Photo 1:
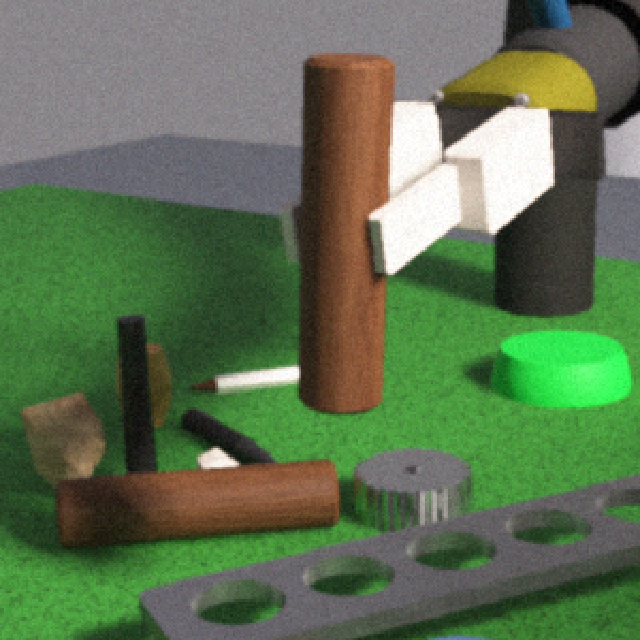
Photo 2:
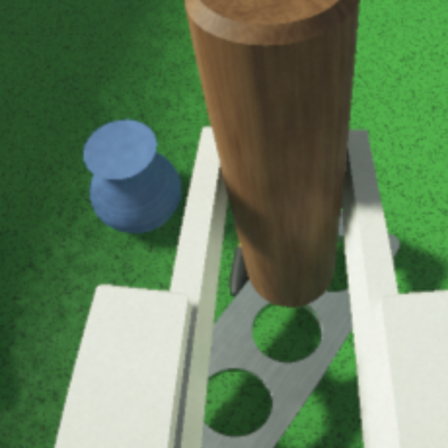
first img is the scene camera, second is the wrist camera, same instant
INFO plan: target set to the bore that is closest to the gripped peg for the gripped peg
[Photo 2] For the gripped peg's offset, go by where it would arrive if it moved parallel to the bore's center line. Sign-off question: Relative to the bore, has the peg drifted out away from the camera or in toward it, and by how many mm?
Out away from the camera, 1.7 mm

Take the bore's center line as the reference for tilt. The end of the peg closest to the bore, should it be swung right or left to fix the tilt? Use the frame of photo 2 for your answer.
It should be swung left.

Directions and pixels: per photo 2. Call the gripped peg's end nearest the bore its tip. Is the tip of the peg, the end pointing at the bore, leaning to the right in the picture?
Yes

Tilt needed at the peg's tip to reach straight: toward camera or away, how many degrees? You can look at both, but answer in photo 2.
Toward, 2°

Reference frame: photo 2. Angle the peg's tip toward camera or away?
toward
